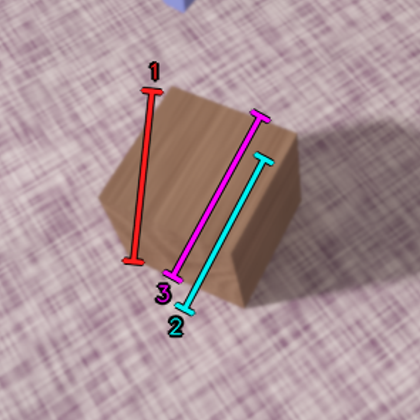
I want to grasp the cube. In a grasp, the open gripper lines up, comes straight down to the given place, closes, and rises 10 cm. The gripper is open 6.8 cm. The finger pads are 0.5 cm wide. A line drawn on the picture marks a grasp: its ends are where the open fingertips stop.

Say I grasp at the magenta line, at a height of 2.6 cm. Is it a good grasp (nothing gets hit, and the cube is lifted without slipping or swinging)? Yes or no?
Yes
